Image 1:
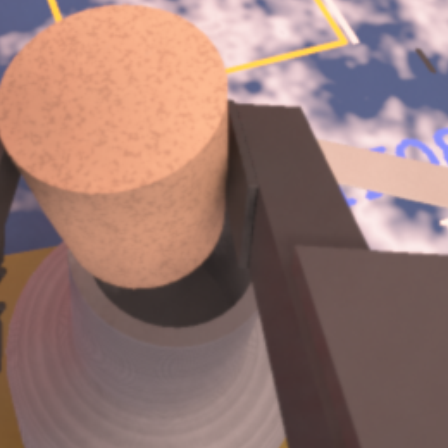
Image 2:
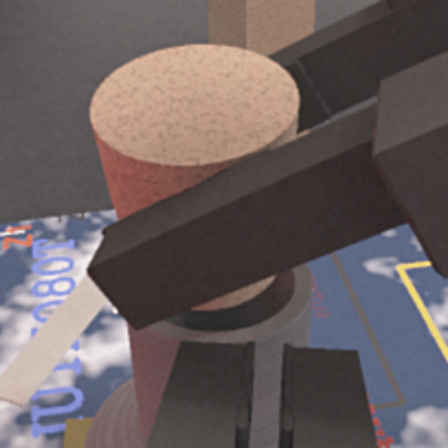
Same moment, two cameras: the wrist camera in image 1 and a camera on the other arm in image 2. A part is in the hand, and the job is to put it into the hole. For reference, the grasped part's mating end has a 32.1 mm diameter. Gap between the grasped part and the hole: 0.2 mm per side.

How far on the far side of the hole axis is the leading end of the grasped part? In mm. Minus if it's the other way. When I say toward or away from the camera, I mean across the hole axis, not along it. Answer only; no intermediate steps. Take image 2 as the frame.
-6
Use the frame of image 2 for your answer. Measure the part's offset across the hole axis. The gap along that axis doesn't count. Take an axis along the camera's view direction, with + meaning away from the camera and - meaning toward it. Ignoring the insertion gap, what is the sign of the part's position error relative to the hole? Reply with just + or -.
-
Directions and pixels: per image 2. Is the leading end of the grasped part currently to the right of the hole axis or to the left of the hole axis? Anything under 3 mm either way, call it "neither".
neither
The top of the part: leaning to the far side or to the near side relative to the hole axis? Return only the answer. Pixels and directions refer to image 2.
near side
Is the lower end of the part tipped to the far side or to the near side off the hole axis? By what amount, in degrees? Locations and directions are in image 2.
far side, 10°
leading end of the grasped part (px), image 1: [142, 211]
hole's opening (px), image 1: [171, 244]
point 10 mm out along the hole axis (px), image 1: [175, 219]
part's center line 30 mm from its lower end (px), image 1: [116, 115]
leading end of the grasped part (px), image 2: [207, 253]
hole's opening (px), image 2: [217, 280]
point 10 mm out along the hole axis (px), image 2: [215, 240]
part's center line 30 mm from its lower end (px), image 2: [196, 128]
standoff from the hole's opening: 11 mm
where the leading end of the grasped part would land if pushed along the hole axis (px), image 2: [209, 298]
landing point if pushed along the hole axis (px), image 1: [140, 240]
